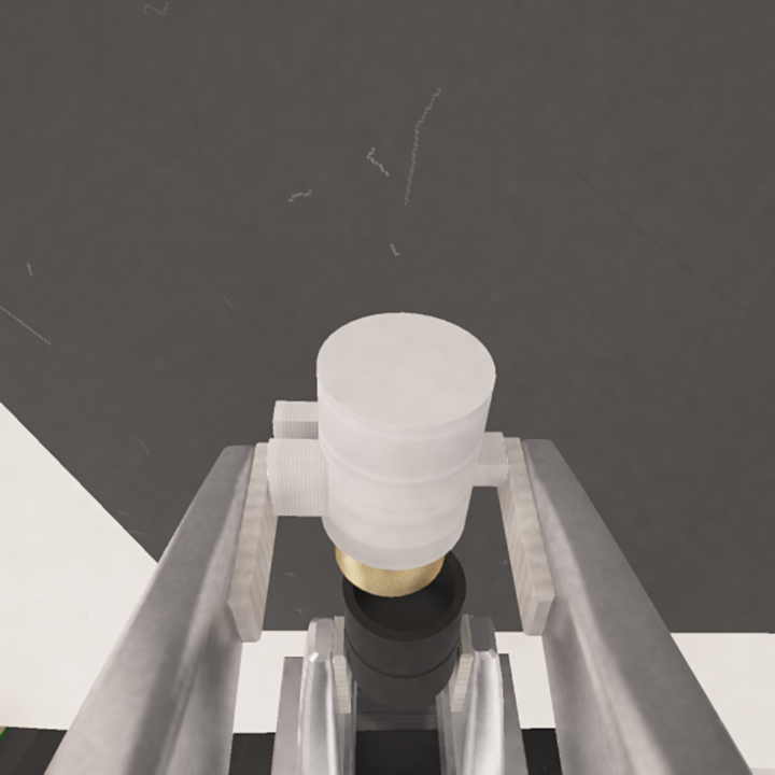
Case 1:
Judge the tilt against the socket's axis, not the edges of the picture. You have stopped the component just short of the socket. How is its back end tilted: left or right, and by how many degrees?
Right, 3°

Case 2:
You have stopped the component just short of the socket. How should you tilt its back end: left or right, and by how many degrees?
Left, 3°

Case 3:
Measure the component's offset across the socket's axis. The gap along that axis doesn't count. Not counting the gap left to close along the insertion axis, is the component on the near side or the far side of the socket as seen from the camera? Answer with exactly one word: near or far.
near

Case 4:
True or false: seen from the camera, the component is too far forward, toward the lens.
True

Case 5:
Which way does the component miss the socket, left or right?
left

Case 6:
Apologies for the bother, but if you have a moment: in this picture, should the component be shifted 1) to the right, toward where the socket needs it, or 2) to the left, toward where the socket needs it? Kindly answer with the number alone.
1
